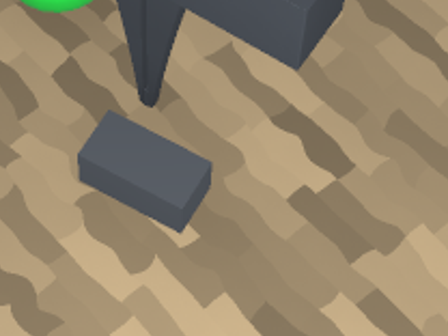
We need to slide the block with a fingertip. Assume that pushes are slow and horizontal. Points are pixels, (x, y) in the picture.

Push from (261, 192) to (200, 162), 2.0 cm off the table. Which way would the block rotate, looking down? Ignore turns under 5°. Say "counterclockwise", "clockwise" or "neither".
counterclockwise
